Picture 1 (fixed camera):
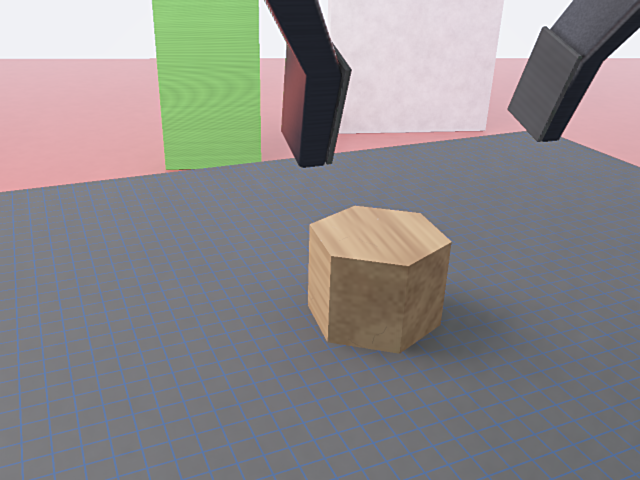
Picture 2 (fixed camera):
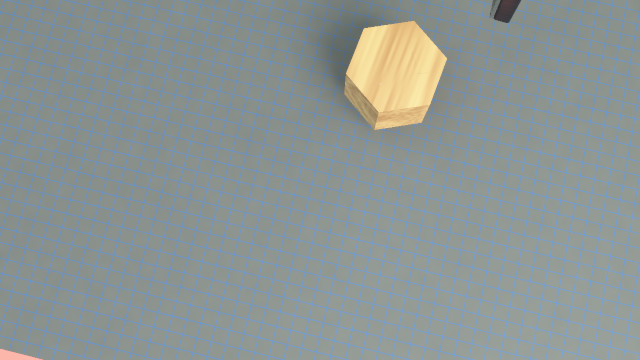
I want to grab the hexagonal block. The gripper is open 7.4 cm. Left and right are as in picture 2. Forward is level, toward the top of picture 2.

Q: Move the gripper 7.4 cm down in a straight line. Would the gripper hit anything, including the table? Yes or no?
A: No
